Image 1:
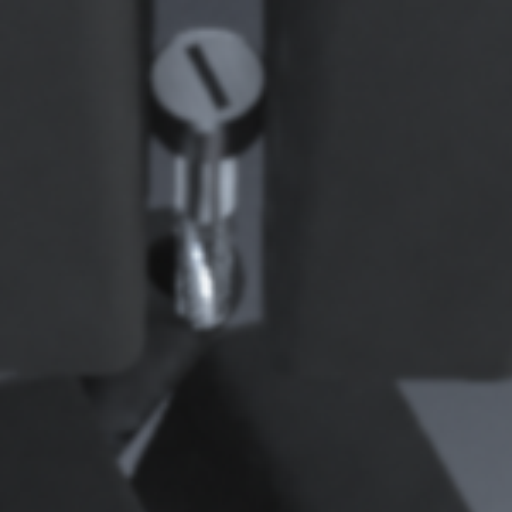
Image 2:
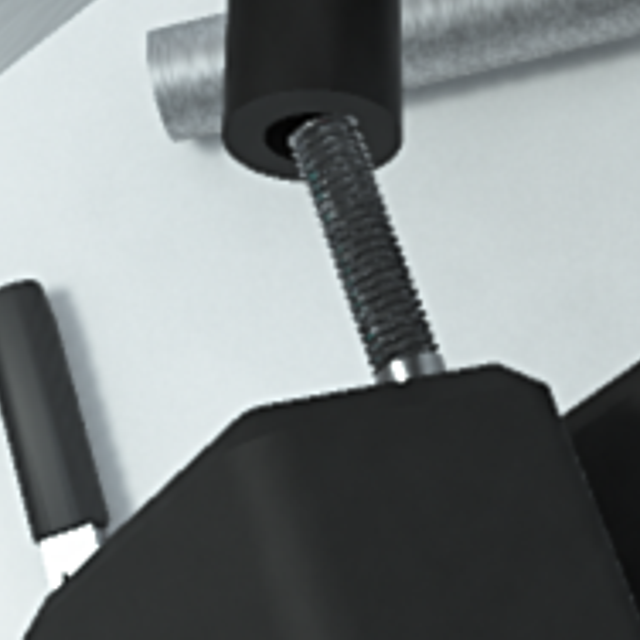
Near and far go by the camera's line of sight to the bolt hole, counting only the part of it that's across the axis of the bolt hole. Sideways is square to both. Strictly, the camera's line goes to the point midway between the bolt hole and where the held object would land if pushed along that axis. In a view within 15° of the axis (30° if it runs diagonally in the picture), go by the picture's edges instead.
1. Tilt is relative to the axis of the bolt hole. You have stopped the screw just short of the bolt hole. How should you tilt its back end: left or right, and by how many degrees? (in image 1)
Right, 17.1°

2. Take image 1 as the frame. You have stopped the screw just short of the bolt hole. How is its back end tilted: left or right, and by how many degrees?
Left, 17.1°

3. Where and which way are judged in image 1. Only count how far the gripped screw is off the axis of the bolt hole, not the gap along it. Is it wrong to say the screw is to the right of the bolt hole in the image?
No

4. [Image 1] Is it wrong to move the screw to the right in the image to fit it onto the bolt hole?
Yes

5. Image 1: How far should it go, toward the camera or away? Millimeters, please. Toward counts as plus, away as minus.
-2 mm

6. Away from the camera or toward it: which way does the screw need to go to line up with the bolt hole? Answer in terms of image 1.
away

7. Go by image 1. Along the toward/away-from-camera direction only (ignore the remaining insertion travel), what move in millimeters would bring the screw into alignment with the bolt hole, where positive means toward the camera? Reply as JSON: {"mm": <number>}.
{"mm": -2}

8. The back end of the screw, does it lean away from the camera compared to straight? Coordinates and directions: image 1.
No

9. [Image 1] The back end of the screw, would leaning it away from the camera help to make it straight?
Yes
